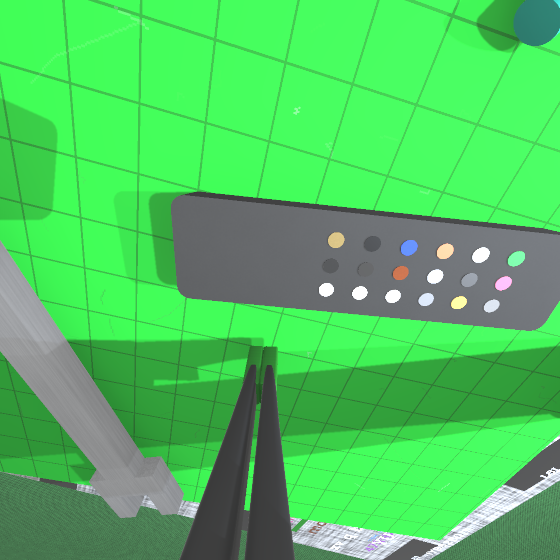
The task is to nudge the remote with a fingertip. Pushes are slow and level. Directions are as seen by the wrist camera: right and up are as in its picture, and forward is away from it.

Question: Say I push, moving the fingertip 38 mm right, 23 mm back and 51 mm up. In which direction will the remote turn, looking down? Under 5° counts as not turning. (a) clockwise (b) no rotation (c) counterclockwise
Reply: a
